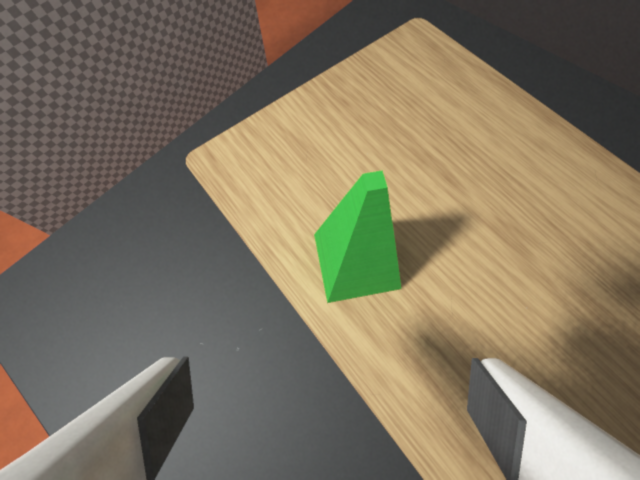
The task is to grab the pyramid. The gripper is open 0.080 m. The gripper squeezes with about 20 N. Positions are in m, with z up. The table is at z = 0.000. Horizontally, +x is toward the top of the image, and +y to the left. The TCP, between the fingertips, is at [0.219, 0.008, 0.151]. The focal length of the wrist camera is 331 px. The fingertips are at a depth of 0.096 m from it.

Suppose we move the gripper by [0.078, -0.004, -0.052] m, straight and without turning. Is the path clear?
Yes

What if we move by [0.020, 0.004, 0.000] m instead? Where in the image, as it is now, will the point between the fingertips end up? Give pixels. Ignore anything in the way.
[315, 311]

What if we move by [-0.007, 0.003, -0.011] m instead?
[320, 407]

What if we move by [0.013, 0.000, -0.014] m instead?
[328, 340]
